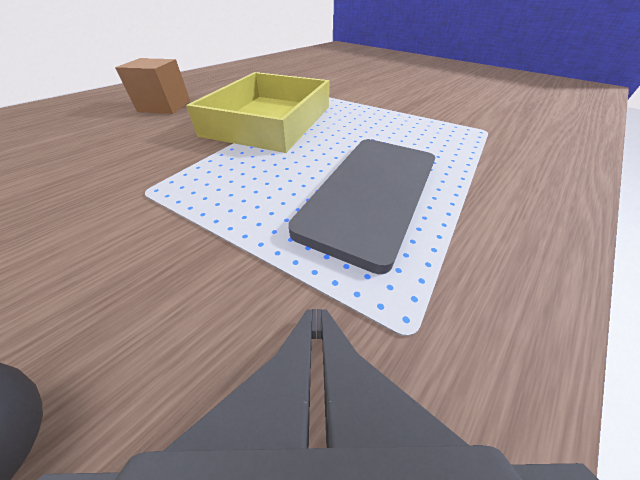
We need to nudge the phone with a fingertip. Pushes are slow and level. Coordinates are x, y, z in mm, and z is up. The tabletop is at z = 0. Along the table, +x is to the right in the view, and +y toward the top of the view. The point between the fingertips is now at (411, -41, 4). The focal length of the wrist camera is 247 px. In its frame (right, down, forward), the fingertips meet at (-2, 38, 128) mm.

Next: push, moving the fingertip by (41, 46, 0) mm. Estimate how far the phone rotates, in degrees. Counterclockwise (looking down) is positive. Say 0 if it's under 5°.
7

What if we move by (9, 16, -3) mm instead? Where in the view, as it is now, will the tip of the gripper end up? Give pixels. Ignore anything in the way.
(332, 289)

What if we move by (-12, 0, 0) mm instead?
(294, 312)
